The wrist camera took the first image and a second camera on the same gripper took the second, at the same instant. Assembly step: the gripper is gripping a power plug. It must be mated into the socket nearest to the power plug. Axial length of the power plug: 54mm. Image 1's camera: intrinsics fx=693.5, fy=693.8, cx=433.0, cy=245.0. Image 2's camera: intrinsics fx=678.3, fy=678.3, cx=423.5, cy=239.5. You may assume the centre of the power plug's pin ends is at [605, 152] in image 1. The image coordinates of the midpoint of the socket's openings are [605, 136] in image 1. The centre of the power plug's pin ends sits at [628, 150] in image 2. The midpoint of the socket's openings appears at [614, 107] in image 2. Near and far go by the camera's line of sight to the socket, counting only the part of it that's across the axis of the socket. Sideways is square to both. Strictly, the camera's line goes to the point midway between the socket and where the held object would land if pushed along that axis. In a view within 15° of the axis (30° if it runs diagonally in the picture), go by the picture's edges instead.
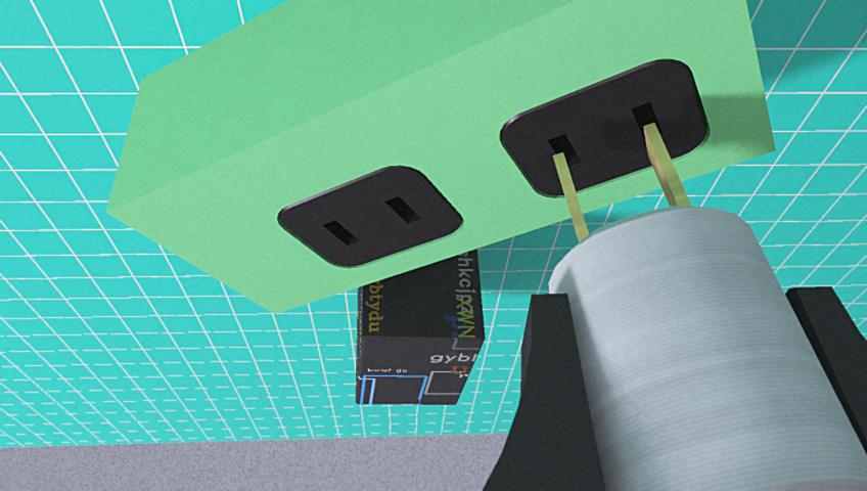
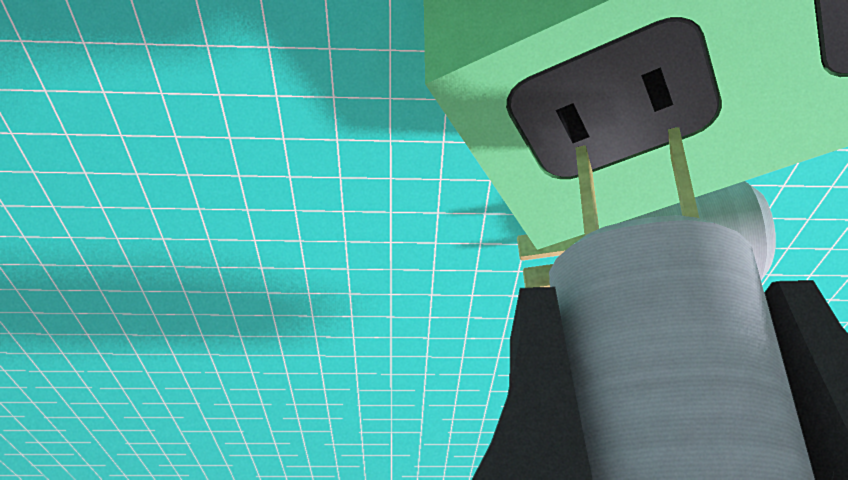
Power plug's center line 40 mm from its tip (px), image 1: [702, 415]
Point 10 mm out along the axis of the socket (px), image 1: [617, 189]
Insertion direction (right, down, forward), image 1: [-0.04, -0.83, 0.55]
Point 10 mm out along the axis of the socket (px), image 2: [628, 154]
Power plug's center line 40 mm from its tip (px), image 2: [671, 417]
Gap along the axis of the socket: 5.8 mm
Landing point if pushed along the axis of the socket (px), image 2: [620, 123]
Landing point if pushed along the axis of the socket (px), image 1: [598, 122]
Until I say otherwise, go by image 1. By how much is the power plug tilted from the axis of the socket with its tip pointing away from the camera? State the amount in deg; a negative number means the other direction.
4
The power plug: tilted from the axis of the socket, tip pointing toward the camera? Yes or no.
No
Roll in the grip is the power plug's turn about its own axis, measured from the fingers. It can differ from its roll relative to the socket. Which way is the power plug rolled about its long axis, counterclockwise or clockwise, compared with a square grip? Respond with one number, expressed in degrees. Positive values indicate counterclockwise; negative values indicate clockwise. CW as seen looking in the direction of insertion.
20
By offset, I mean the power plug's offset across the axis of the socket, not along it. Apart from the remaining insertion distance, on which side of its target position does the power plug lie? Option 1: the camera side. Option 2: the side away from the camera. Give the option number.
1
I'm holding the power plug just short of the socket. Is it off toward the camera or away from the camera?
It's off toward the camera.
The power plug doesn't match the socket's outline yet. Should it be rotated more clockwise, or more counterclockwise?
It should be rotated more counterclockwise.
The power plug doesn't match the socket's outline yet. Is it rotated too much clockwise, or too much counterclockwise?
It's rotated too much clockwise.
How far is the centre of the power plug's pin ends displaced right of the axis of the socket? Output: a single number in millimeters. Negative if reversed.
-0.4
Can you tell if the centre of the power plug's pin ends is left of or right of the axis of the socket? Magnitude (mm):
Left, 0.4 mm
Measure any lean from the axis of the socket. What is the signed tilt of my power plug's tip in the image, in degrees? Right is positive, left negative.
-5°
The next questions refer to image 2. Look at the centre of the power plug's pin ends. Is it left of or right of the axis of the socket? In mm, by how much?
Right, 0.2 mm
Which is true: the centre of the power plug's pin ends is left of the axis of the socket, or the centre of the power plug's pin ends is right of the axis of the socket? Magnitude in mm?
Right, 0.2 mm
